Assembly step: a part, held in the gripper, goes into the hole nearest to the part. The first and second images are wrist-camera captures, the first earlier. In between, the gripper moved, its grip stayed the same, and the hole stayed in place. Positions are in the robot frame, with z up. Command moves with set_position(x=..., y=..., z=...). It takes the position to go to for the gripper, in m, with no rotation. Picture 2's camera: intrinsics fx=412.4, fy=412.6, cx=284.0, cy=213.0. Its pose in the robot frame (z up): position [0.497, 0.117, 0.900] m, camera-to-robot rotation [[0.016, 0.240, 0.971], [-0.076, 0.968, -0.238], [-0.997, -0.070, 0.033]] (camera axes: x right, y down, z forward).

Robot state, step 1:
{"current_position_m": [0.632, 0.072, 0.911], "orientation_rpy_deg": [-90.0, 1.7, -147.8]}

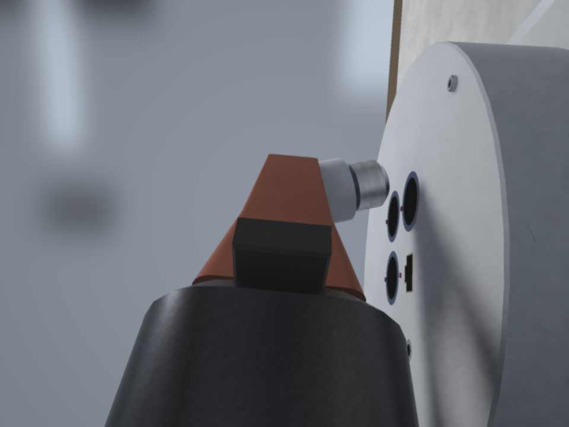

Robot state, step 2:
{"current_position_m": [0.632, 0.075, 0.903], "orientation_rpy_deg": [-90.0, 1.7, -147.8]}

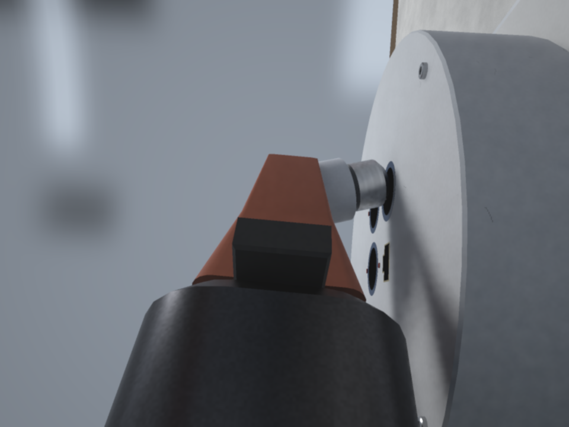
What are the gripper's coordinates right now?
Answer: [0.632, 0.075, 0.903]
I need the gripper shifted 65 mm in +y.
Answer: set_position(x=0.632, y=0.140, z=0.903)
